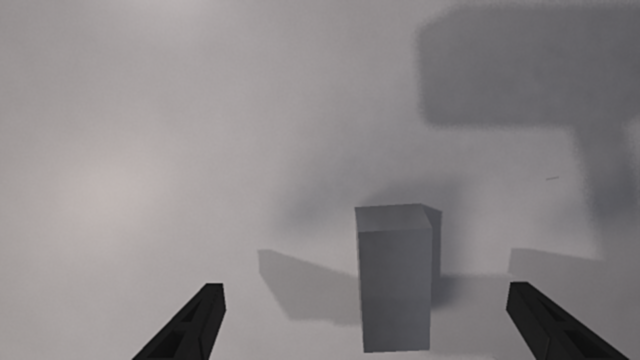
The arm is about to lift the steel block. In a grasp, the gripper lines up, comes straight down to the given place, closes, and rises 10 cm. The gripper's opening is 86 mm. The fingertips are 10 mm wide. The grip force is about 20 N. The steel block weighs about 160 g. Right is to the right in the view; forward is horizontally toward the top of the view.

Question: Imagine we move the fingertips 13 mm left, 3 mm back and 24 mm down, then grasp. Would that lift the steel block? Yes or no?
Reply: Yes

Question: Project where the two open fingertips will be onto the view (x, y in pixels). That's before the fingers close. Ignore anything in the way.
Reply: [204, 262] and [442, 260]

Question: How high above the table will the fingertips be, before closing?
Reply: 5 mm
